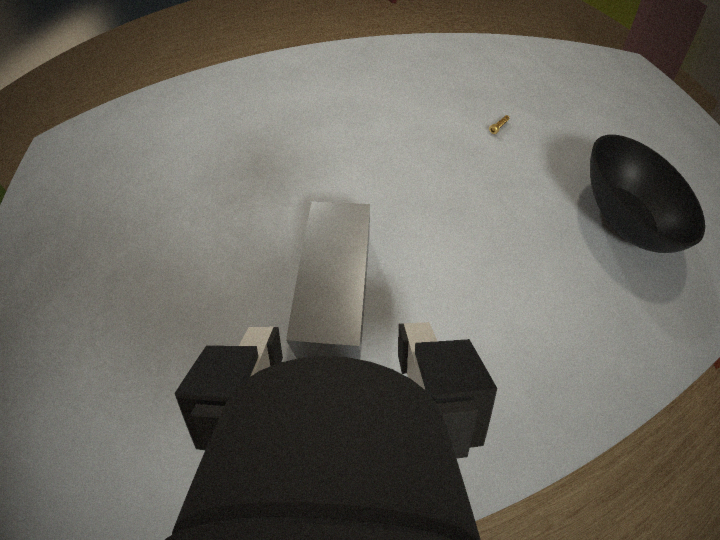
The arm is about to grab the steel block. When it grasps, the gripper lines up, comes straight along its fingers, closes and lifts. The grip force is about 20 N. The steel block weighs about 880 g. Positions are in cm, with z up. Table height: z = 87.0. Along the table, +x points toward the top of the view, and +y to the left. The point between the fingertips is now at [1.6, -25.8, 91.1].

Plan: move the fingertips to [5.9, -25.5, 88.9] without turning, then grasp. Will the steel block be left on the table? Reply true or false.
false
